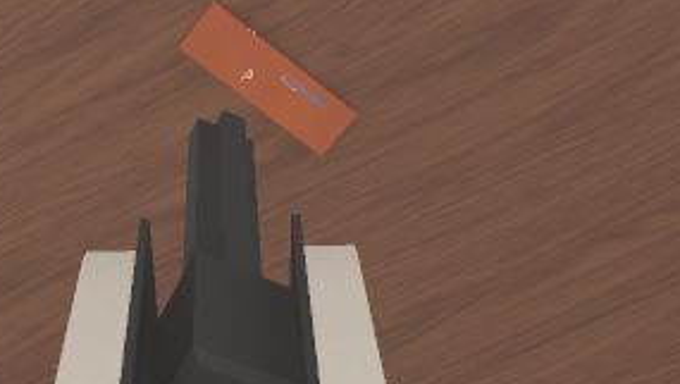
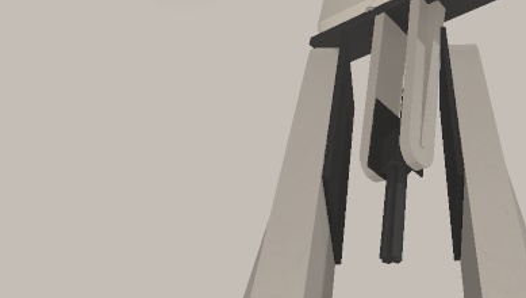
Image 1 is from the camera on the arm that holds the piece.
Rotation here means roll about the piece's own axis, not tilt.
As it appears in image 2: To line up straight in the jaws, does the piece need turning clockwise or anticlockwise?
clockwise
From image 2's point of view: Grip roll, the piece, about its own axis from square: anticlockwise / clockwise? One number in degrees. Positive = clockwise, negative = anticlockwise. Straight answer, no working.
-27.0
